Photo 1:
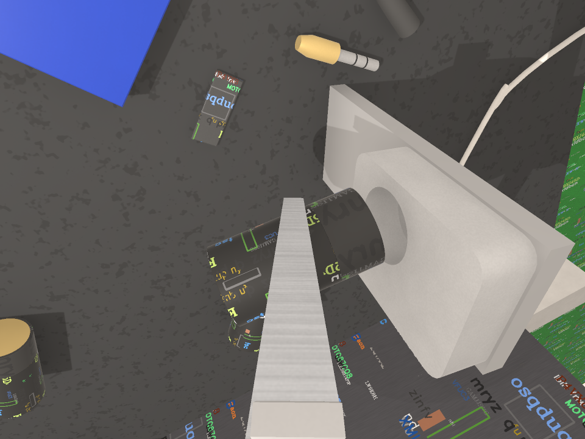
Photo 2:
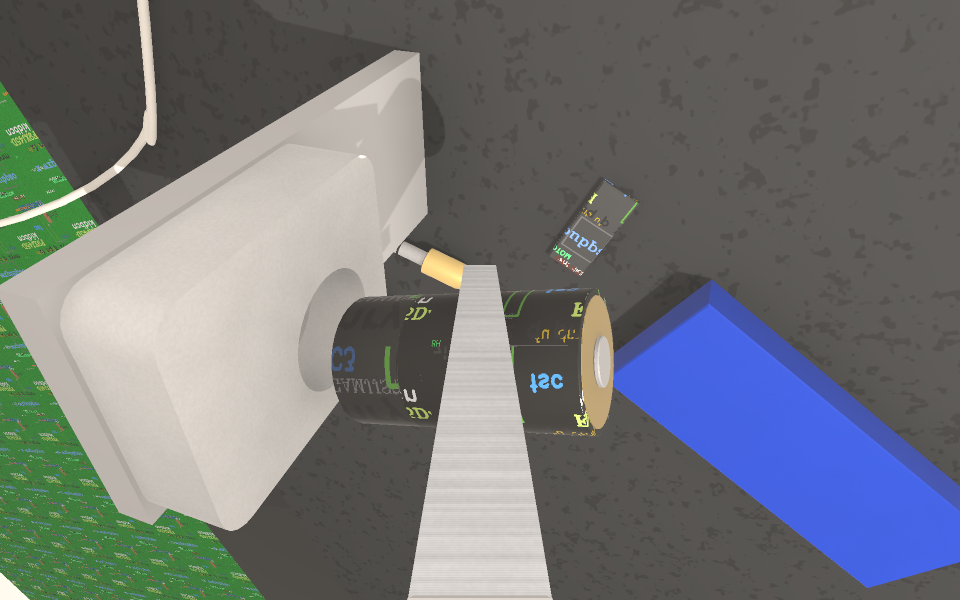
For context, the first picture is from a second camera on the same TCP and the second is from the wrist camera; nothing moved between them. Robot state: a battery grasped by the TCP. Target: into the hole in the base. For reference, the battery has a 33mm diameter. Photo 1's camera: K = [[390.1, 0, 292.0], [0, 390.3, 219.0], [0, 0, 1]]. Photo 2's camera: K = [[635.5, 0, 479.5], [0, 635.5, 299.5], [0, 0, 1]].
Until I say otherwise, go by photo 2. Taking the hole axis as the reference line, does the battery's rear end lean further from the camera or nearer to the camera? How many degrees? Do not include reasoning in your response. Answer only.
nearer, 10°

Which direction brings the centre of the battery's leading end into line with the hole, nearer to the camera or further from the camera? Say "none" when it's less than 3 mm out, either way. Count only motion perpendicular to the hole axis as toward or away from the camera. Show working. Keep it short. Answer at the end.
Photo 2: leading end at (369, 359), hole at (334, 329)
Photo 1: leading end at (365, 225), hole at (383, 226)
Let g be the gap along the axis, d the offset away from photo 2's camera, and s the offset downward in photo 2
s ≈ 5.3 mm
In photo 2 it looks 10.6 mm out along the axis: 0.89 g + 0.47 d - 0.01 s = 10.6
In photo 1 it looks -1.9 mm across the axis (down is positive): -1.0 d - 0.04 s = -1.9
Solving: g = 11.1 mm, d = 1.7 mm
Answer: none

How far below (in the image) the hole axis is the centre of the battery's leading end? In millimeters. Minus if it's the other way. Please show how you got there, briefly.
Leading end at (369, 359), hole at (334, 329)
Gap along the axis ≈ 11.1 mm
Pushed straight in, it lands at (332, 349)
Its miss has a component of 20.0 px toward the bottom of the picture
Scale that way ≈ 3.78 px/mm
Offset = 20.0 / 3.78 = 5.3 mm
Answer: 5.3

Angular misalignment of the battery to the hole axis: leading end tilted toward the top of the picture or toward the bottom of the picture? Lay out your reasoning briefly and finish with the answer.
Leading end at (369, 359)
50 mm back along its center line: (552, 361)
If it were straight, that would be at (554, 407)
The difference has a component of 44.0 px toward the top of the picture
At about 4.26 px/mm, that's 44.0 / 4.26 = 10.3 mm
Its rear end leans asin(10.3 / 50) = 12° that way, so its leading end points toward the bottom of the picture
Answer: down
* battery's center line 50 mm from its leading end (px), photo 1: (249, 275)
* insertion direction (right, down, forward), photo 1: [0.94, -0.19, 0.29]
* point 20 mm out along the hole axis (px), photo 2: (403, 346)
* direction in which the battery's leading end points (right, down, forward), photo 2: [-0.91, 0.03, 0.41]
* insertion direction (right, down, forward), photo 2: [-0.94, -0.21, 0.27]
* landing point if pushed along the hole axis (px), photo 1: (388, 220)
